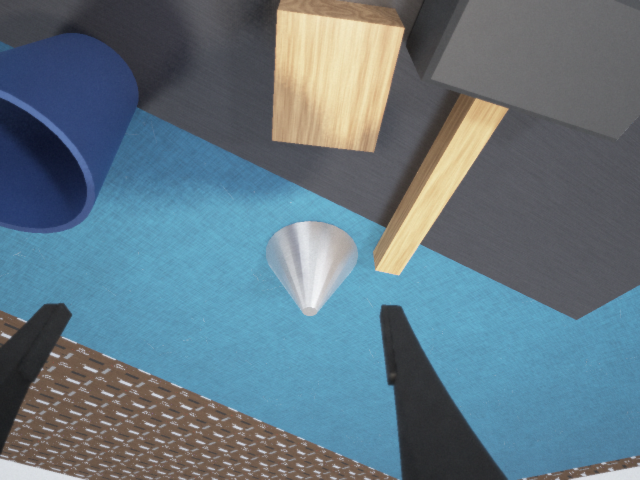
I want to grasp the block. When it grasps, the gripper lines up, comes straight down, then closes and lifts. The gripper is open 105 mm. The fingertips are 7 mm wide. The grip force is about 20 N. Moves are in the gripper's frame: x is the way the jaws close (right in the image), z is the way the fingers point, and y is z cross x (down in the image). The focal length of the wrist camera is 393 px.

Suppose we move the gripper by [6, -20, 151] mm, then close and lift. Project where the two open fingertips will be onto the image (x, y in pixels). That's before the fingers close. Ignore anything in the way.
[187, 76] and [368, 75]

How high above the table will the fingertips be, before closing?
18 mm

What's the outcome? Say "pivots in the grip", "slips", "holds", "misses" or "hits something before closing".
hits something before closing
